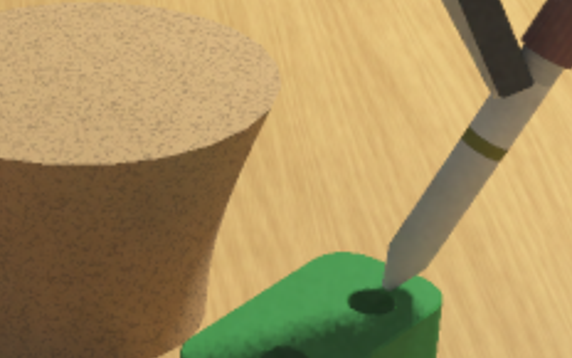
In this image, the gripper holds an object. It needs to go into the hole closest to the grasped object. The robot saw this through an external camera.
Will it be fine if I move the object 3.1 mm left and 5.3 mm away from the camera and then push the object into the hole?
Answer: Not yet. That move goes the wrong way. Tilt the object's rear end 27 degrees left and 11 degrees towards the camera, pivoting on its tip. Move the object 3.1 mm left and 5.3 mm towards the camera. Then guide it straight in.
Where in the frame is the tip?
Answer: [386, 287]
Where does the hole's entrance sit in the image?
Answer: [371, 301]
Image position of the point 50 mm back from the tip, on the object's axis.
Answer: [513, 101]
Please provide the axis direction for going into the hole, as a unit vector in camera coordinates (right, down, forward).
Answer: [0.04, 0.88, 0.48]
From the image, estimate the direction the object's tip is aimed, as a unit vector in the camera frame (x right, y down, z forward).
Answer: [-0.44, 0.81, 0.39]
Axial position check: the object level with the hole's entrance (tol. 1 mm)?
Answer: yes
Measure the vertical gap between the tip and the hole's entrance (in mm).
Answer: 0.7 mm
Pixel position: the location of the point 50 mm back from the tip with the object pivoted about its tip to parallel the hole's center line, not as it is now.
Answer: [404, 84]
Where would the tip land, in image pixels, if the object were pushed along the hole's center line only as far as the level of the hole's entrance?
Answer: [386, 290]
